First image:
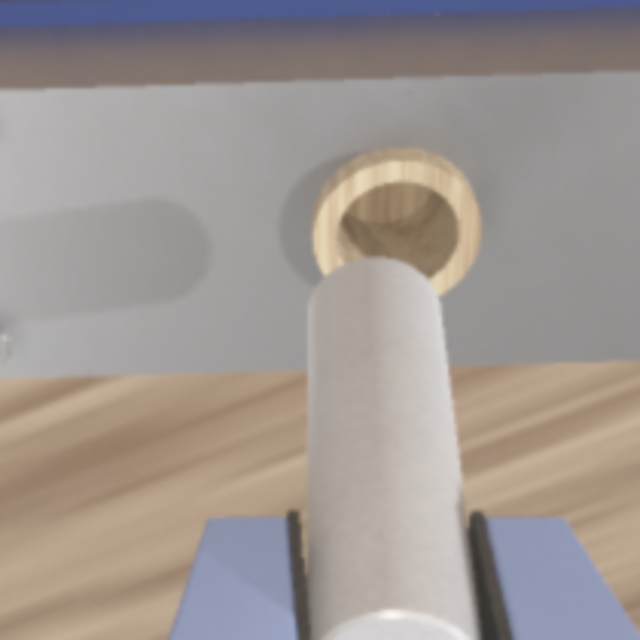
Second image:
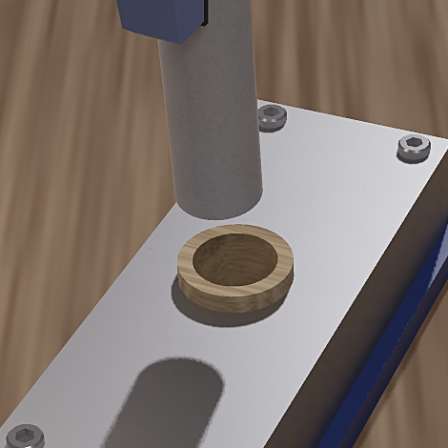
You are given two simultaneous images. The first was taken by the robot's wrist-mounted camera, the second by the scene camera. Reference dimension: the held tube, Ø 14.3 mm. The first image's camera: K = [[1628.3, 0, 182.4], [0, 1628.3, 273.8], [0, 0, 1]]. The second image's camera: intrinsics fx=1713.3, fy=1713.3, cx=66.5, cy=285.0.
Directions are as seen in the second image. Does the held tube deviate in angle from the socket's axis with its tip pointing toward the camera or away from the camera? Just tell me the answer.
Away
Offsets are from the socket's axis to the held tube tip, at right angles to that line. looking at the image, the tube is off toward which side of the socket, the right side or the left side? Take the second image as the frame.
the left side
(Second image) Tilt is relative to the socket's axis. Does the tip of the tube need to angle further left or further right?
Further left
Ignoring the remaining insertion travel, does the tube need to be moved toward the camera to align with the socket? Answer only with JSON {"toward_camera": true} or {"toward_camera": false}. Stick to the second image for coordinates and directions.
{"toward_camera": false}
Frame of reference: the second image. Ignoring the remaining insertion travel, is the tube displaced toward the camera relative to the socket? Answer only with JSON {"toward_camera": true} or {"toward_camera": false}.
{"toward_camera": true}
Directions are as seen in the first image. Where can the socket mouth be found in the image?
(397, 236)
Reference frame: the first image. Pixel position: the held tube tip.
(373, 314)
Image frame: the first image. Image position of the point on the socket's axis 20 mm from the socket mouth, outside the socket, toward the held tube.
(418, 327)
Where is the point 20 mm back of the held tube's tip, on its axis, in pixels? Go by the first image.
(380, 422)
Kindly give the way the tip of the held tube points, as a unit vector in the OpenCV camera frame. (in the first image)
[0.07, -0.51, 0.86]
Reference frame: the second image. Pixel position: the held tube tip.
(218, 191)
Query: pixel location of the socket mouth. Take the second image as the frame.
(235, 259)
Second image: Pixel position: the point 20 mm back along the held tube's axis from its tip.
(210, 92)
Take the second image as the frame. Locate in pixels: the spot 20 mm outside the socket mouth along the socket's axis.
(231, 163)
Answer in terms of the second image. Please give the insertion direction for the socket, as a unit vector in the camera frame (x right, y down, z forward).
[0.09, 0.77, 0.63]
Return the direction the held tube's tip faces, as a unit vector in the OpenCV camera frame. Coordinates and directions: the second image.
[0.13, 0.73, 0.67]
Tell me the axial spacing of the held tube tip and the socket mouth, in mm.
17 mm
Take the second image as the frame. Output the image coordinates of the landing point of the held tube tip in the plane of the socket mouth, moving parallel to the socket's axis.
(222, 274)
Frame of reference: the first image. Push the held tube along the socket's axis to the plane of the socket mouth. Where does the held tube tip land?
(358, 235)
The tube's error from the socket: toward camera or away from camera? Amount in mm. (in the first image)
Toward camera, 1 mm.
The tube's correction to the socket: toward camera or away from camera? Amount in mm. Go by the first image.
Away from camera, 1 mm.
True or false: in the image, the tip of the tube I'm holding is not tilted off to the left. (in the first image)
True
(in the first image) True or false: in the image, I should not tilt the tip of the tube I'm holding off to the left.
False
